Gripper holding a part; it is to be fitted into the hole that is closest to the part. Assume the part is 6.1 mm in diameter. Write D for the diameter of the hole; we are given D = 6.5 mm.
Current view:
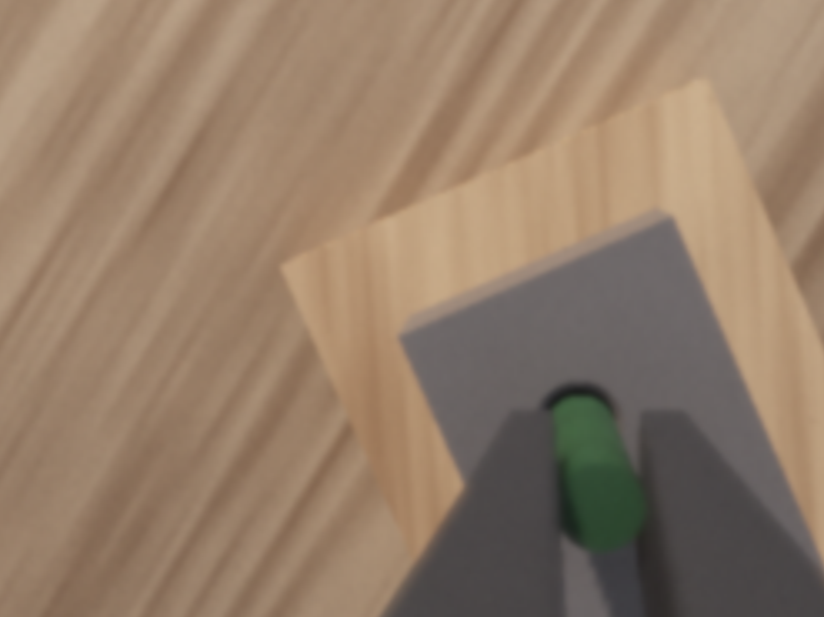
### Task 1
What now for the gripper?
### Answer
It's lined up and straight, so push it straight in.

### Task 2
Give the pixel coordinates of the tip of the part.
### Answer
(580, 431)

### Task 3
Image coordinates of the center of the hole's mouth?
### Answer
(579, 425)

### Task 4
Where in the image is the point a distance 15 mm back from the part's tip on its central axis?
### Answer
(589, 466)

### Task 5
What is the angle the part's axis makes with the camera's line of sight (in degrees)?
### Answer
10°

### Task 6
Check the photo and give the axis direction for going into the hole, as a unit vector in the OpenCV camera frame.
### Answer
[0.00, -0.07, 1.00]

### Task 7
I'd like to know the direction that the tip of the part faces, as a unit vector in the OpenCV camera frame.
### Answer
[0.00, -0.07, 1.00]

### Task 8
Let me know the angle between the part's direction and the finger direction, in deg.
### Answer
18°

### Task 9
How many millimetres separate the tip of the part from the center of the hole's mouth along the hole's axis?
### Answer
Unclear when looking along the axis: probably 0 to 15 mm. A side view would help.

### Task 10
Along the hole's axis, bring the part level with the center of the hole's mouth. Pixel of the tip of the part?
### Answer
(578, 424)
